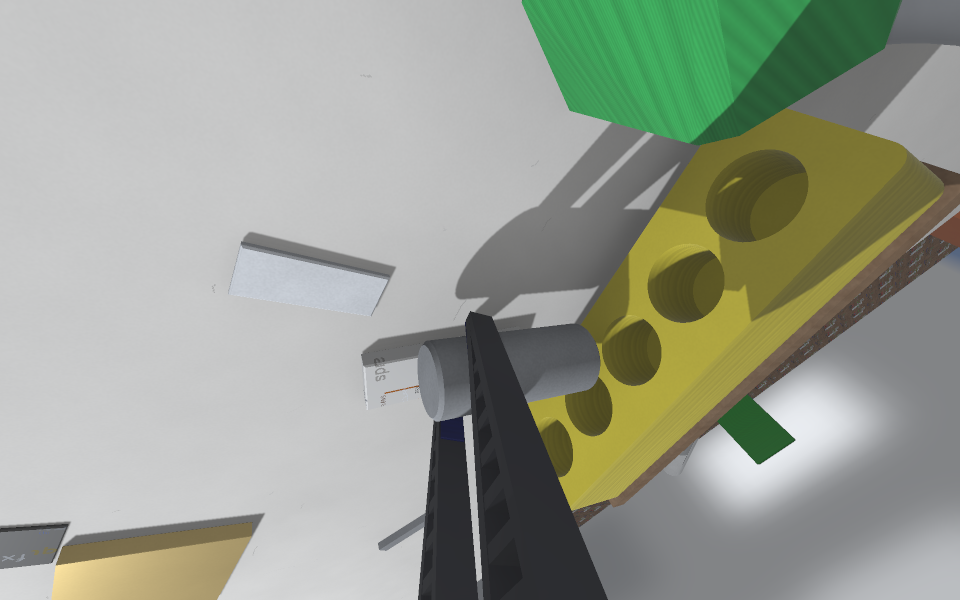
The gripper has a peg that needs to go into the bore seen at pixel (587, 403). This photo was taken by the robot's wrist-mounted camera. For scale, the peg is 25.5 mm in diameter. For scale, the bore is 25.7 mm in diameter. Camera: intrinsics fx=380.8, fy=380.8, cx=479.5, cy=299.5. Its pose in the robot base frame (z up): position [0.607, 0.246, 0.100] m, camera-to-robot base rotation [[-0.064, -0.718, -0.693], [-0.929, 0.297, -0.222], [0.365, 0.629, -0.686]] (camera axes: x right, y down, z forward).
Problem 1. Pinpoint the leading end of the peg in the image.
(579, 356)
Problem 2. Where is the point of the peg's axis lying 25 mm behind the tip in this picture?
(522, 365)
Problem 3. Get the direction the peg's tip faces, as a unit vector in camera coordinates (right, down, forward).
[0.91, -0.07, 0.41]
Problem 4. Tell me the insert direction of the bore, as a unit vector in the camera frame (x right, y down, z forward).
[0.86, 0.06, 0.51]
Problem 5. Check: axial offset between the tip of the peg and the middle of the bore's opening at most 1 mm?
no
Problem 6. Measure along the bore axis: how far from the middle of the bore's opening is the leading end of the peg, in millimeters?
11.4 mm
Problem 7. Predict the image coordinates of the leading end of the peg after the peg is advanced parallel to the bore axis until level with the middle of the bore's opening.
(600, 355)
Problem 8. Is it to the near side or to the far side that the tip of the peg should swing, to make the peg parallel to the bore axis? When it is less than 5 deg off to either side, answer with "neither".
far side
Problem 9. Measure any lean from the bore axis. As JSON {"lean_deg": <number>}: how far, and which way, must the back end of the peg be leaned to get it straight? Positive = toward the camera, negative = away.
{"lean_deg": 8}
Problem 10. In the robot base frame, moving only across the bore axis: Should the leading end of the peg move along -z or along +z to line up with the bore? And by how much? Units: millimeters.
+z, 8.1 mm
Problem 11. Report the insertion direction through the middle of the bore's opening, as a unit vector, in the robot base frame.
[-0.45, -0.89, 0.00]
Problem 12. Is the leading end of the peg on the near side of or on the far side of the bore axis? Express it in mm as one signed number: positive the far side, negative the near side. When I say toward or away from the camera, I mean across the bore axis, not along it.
-10.3
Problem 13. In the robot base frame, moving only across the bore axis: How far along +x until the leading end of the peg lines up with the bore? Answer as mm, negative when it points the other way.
-17.2
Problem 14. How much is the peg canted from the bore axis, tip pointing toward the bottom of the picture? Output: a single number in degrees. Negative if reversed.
-6
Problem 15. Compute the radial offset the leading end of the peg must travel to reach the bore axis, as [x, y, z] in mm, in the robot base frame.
[-17.2, 8.6, 8.1]
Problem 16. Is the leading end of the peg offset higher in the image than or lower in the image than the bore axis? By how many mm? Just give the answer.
higher, 18.2 mm
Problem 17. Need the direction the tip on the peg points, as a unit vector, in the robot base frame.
[-0.29, -0.96, 0.01]
